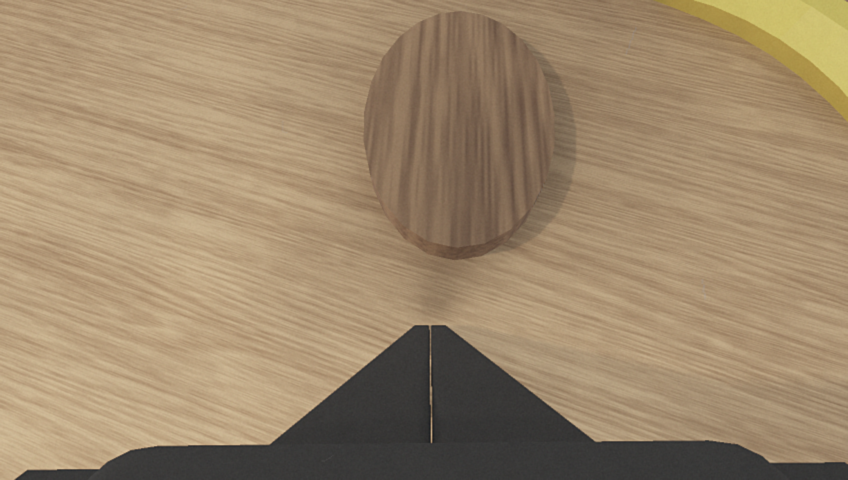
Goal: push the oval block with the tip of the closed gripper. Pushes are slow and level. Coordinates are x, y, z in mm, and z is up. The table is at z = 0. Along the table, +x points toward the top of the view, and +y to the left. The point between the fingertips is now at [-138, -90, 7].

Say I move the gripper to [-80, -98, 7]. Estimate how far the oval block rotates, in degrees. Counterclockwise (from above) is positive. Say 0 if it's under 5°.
0
